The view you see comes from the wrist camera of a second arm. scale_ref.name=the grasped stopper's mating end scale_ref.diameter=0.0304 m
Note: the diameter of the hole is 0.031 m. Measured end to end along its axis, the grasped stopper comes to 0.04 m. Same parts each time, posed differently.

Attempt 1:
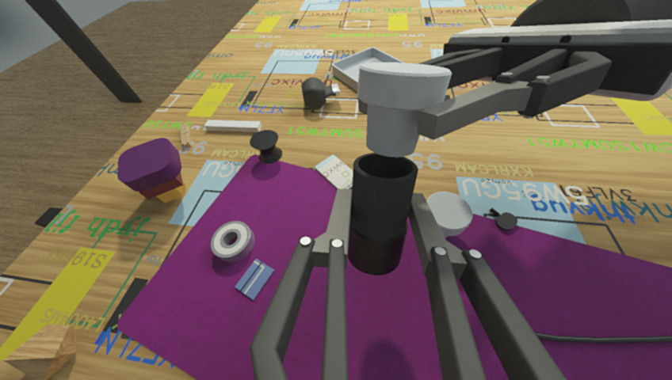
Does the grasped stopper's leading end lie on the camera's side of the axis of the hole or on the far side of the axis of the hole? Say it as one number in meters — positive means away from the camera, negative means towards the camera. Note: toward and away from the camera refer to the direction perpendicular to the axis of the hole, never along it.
0.0072
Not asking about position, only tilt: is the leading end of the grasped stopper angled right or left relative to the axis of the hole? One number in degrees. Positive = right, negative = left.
-2
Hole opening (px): (385, 164)
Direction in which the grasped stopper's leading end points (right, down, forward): [-0.03, 0.82, 0.57]

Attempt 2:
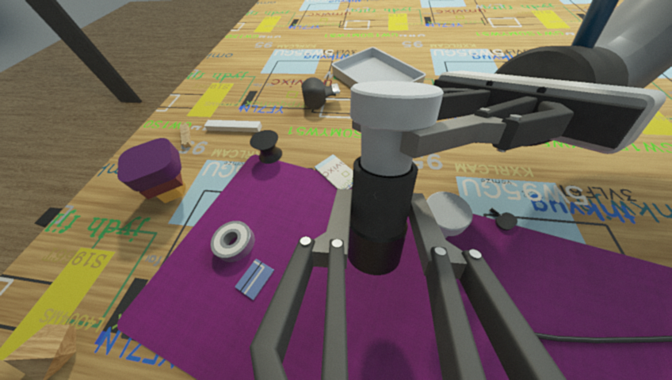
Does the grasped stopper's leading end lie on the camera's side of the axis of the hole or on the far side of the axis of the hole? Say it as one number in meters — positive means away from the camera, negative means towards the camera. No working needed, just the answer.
0.0000
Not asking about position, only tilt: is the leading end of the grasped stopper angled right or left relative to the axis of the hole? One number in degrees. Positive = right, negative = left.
0
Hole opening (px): (385, 164)
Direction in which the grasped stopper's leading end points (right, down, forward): [0.00, 0.84, 0.54]

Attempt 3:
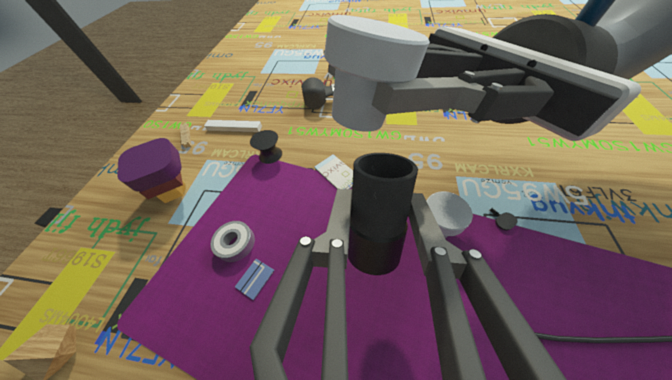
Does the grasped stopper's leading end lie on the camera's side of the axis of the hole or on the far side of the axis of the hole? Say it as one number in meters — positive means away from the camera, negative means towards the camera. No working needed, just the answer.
0.0024
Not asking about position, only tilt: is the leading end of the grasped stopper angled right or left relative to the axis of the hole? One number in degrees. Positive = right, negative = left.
-11
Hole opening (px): (385, 164)
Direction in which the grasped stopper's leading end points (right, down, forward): [-0.16, 0.71, 0.68]

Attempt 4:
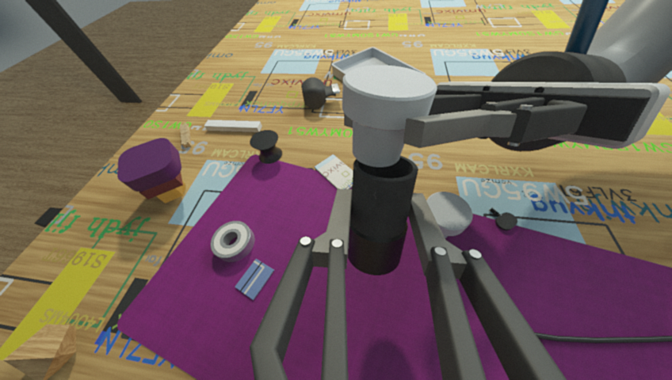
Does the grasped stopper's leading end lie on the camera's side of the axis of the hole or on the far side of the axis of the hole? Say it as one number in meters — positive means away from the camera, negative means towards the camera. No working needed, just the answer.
0.0051
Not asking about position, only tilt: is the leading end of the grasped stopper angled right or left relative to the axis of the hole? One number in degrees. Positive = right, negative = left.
-4
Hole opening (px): (385, 164)
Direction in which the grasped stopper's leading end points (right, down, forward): [-0.03, 0.71, 0.70]

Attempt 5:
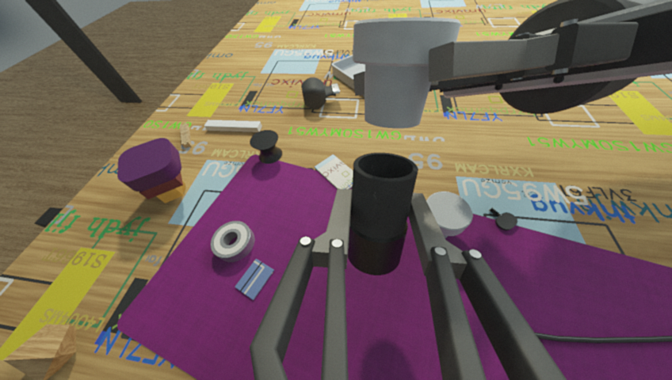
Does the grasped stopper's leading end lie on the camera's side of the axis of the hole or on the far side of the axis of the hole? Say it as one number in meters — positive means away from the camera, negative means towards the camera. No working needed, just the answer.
-0.0002
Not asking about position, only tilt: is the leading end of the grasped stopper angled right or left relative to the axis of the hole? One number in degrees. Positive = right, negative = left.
0
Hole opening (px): (385, 164)
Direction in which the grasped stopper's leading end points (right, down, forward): [0.00, 0.84, 0.54]

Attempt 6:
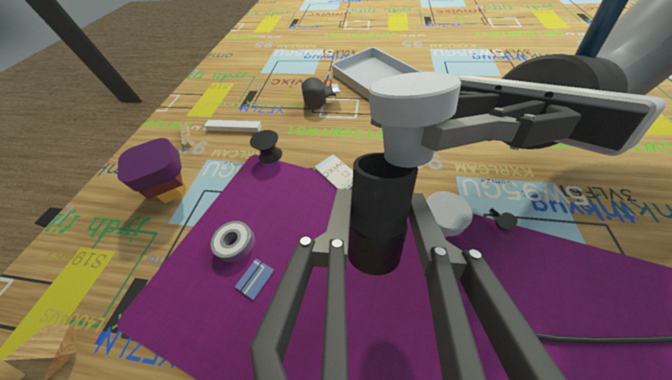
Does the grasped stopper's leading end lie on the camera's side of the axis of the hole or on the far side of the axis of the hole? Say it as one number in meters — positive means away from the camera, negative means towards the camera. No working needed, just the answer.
0.0124
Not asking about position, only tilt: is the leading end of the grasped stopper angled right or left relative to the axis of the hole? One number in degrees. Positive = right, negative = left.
7
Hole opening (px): (385, 164)
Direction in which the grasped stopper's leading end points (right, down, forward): [0.14, 0.79, 0.60]
